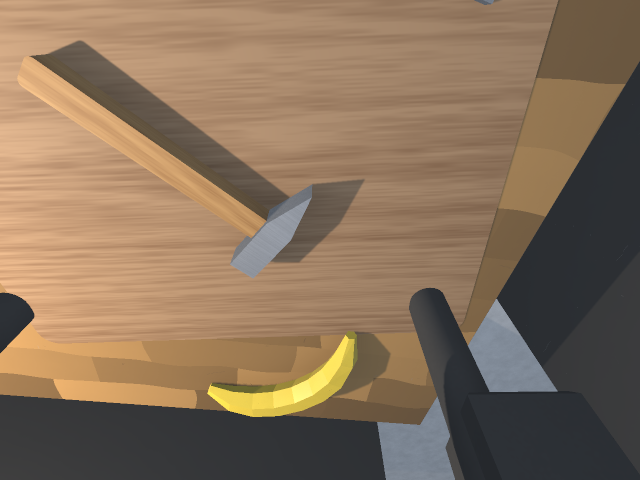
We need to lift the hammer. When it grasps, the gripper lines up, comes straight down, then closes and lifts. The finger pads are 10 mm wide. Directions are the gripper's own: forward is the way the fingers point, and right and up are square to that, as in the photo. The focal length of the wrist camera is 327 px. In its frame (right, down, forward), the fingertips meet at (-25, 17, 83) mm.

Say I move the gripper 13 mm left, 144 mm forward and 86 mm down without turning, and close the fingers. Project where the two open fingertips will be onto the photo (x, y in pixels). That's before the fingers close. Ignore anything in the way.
(206, 253) and (331, 252)

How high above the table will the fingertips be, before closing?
11 mm

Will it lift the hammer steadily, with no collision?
Yes

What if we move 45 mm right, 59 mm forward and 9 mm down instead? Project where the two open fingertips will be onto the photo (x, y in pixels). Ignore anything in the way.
(250, 219) and (478, 216)

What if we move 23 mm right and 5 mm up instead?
(114, 291) and (504, 286)
